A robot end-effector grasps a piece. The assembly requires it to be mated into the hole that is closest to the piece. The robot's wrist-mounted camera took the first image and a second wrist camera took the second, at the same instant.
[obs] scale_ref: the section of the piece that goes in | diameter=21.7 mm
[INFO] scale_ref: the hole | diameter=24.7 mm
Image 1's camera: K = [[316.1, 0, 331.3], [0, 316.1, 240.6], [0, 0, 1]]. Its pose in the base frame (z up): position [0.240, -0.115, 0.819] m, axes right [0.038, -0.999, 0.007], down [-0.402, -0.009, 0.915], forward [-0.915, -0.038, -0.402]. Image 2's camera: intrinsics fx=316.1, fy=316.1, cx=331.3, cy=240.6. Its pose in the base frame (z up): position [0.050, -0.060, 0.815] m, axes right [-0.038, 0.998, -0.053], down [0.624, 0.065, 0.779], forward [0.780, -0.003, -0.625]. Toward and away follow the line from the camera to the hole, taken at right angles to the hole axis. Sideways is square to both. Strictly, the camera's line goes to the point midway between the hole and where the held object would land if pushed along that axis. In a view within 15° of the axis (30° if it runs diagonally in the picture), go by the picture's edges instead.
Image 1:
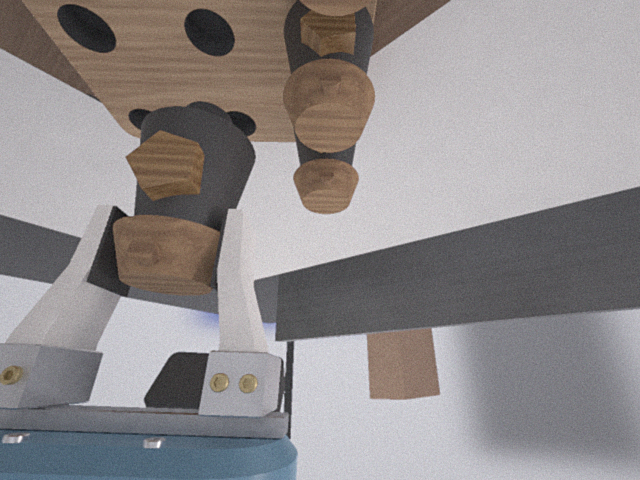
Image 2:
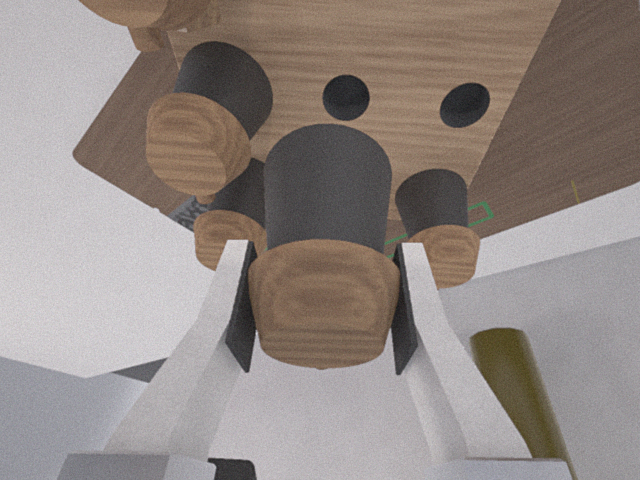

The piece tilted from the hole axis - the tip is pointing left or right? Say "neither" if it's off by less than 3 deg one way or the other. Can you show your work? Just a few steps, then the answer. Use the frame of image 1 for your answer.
Tip at (208, 119)
50 mm back along its center line: (185, 214)
If it were straight, that would be at (190, 214)
The difference has a component of 4.6 px left
At about 2.77 px/mm, that's 4.6 / 2.77 = 1.7 mm
Its tail end leans asin(1.7 / 50) = 2° that way, so its tip points right
Answer: neither

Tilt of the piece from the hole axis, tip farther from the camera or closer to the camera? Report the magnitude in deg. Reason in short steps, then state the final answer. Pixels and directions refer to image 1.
If it were straight, the piece would be seen about 48° from end-on
It's seen about 49° from end-on
Its tail end leans 49 - 48 = 1° farther from the camera, so its tip points closer to the camera
Answer: closer, 1 deg

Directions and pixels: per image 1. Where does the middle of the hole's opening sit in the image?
(210, 34)

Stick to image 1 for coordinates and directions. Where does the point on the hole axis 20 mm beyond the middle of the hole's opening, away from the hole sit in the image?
(204, 60)

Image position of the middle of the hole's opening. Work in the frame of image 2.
(345, 99)

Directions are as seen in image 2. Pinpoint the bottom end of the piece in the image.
(328, 153)

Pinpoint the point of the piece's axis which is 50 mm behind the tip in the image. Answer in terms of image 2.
(325, 253)

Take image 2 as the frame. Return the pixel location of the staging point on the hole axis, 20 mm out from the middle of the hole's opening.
(344, 119)

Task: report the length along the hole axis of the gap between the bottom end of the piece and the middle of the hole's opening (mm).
53.3 mm

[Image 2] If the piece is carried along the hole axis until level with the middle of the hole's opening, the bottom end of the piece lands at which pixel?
(334, 90)

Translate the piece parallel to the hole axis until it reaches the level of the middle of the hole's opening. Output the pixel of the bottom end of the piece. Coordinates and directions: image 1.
(223, 42)

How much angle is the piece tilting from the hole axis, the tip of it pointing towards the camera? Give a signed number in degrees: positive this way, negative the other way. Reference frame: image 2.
0
